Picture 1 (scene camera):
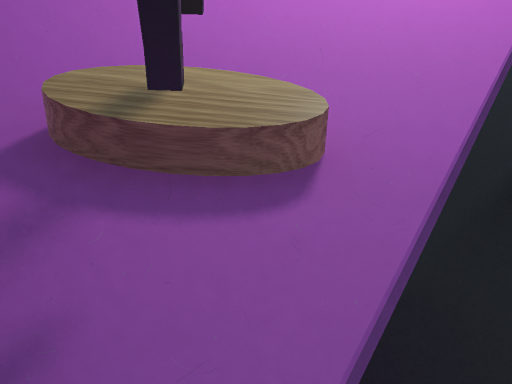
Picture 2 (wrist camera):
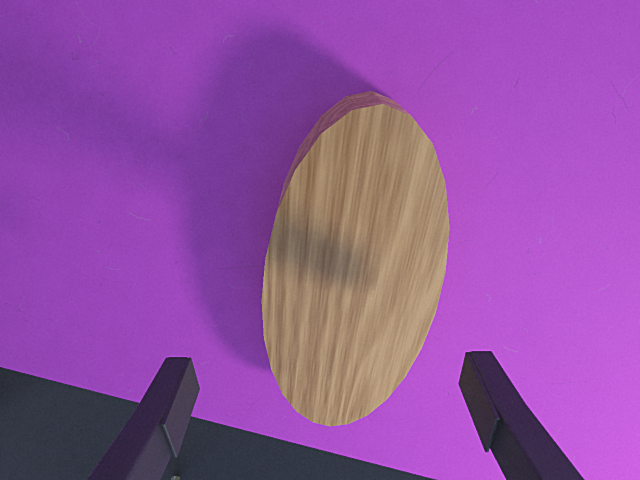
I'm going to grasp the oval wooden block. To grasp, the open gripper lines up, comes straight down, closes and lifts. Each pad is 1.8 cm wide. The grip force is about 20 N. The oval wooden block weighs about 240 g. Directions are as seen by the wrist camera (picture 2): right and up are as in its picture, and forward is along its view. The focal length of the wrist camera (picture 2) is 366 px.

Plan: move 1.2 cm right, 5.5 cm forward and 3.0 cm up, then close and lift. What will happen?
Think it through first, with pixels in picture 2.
Open fingertips: [253, 280] and [445, 275]
Their height above the table: 0.8 cm
Way in: clear.
The fingers overlap it by 2.6 cm from their tips.
Width at the pads: 8.3 cm
Once gripped, the pads press on it head-on.
Weight: about 240 g
Center of mass: [347, 285], 0.2 cm horizontally from the middle of where it's gripped
The pads can hold that.
Answer: It's held firmly, and lifts cleanly.

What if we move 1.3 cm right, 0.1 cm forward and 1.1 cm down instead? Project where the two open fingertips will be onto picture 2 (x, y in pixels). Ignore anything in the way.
[230, 400] and [495, 395]

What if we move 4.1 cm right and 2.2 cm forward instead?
[304, 355] and [535, 350]
